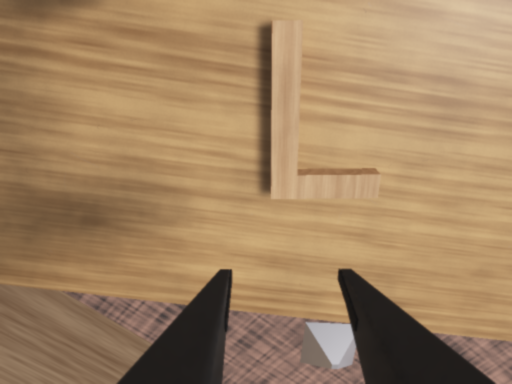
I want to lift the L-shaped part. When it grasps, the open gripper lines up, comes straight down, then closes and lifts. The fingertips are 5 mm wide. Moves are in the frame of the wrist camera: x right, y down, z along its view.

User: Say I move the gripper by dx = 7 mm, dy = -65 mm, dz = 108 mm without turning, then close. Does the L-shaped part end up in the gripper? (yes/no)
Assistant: yes

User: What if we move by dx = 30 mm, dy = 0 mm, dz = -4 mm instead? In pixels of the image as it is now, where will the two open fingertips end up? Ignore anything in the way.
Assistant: [311, 276] and [420, 276]

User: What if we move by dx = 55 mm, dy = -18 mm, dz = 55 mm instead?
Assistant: [343, 217] and [418, 217]

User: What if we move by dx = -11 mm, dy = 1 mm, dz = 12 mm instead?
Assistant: [207, 270] and [304, 270]

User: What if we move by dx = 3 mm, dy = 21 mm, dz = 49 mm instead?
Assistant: [244, 293] and [322, 293]

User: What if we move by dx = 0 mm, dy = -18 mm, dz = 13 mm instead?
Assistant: [234, 222] and [330, 222]

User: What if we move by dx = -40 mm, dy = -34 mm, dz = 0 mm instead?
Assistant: [127, 185] and [232, 185]

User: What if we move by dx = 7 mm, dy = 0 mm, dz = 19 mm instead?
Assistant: [252, 264] and [344, 263]
